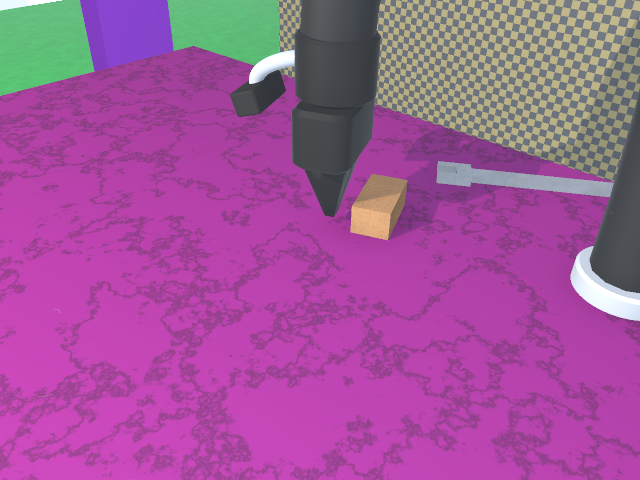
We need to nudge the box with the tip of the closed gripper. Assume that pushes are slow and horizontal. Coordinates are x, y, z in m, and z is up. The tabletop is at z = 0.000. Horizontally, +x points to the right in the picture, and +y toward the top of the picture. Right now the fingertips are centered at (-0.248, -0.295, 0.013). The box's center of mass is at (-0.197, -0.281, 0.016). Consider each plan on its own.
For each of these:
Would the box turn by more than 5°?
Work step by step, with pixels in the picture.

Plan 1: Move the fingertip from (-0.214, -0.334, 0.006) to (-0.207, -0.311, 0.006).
Center of mass: (379, 205)
Path: (366, 241) to (372, 228)
The line of the push goes through the center of mass.
That leaves almost no lever to turn it.
Answer: No.

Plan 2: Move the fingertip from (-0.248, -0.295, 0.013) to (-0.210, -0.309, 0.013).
Center of mass: (379, 205)
Path: (331, 213) to (369, 221)
Looking along the push, its line passes 0.030 m right of the center of mass.
Pushing on the right turns it counterclockwise.
Answer: Yes.

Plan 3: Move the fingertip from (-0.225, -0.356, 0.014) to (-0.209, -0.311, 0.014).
Center of mass: (379, 205)
Path: (356, 247) to (370, 222)
Looking along the push, its line passes 0.001 m left of the center of mass.
That leaves almost no lever to turn it.
Answer: No.
